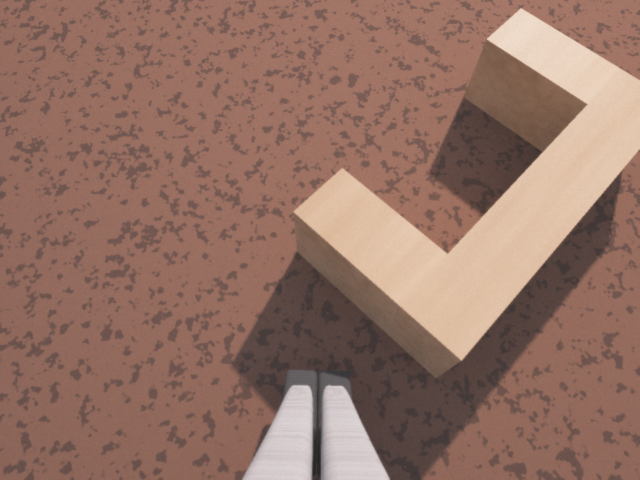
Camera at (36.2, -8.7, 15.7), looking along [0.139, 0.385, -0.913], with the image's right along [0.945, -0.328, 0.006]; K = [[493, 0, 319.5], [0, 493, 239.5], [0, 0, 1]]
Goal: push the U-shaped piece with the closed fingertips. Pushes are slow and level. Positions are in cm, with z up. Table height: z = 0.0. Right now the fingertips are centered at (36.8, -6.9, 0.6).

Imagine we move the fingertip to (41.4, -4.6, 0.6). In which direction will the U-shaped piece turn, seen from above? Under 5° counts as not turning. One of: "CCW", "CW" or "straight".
straight
